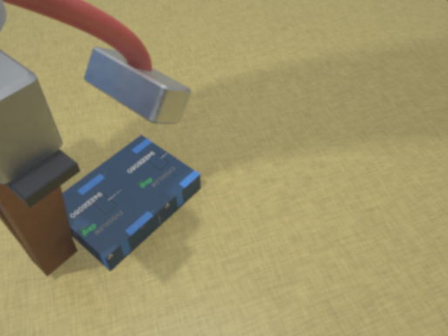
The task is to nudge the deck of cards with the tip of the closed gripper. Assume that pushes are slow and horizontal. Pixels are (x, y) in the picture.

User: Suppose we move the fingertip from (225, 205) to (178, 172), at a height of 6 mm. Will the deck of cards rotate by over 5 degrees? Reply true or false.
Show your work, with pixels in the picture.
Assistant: In the picture, it goes mostly left.
The center of mass is at (127, 196).
The push's line passes above the center of mass.
Pushing left, above the center of mass, turns it counterclockwise.
Answer: true
